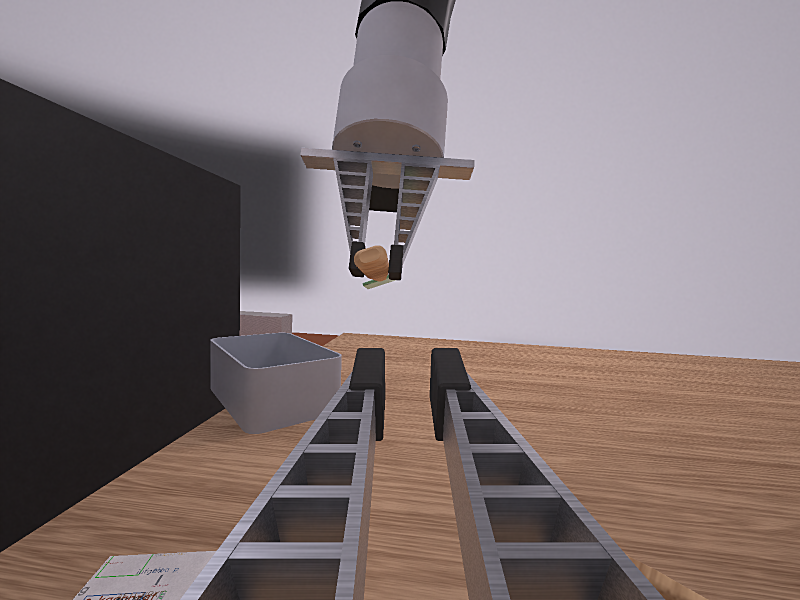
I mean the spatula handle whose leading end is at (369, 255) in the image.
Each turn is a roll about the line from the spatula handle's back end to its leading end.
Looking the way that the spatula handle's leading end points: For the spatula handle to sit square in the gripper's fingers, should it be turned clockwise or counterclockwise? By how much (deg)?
counterclockwise, 23°
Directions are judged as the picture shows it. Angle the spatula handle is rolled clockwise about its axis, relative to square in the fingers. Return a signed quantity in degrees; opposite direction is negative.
-23
